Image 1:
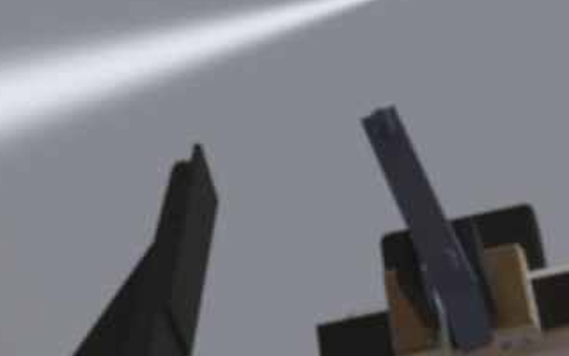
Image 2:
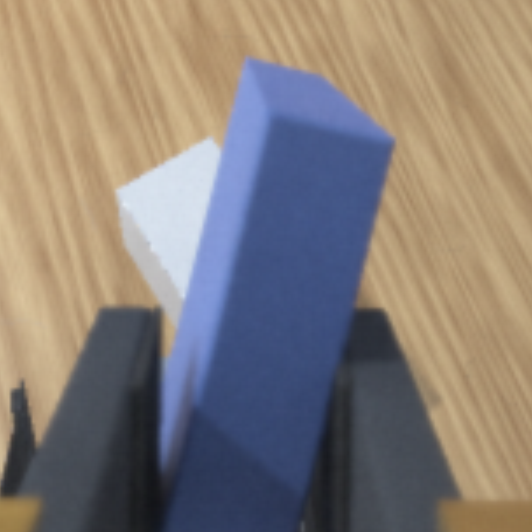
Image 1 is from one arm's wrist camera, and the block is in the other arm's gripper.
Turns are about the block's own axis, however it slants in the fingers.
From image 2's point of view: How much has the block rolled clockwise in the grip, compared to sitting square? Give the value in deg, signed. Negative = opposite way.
13

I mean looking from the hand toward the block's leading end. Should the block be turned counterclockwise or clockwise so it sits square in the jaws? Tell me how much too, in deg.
Counterclockwise, 13°
